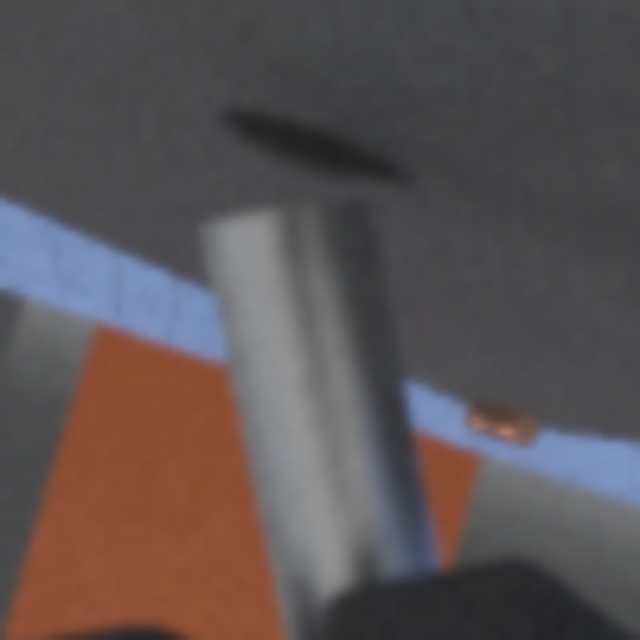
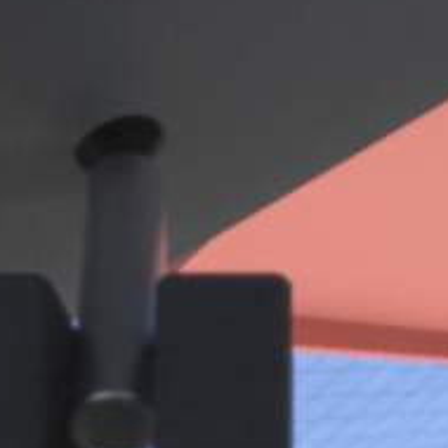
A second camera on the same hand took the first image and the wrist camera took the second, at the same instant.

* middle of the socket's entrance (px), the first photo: (317, 154)
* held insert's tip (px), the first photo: (285, 211)
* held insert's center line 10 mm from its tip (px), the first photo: (333, 448)
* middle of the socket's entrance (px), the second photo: (119, 147)
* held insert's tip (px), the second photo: (127, 186)
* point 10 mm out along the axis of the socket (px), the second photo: (157, 236)
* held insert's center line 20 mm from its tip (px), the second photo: (121, 327)
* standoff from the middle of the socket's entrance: 3.1 mm
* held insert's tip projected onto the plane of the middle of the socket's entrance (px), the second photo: (116, 159)
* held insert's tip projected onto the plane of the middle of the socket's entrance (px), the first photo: (306, 140)
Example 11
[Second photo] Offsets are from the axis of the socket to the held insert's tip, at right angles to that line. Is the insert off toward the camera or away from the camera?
away from the camera
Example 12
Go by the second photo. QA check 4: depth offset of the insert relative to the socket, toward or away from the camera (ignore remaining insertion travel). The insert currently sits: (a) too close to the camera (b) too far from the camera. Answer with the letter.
b
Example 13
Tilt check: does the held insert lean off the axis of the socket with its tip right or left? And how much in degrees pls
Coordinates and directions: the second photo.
14.4 degrees right
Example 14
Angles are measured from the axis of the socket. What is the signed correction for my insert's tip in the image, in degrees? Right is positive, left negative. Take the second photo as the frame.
-14.4°
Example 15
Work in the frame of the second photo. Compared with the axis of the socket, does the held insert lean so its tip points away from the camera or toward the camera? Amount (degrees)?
26.5 degrees away
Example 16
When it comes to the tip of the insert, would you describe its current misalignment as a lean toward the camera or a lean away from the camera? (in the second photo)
Away
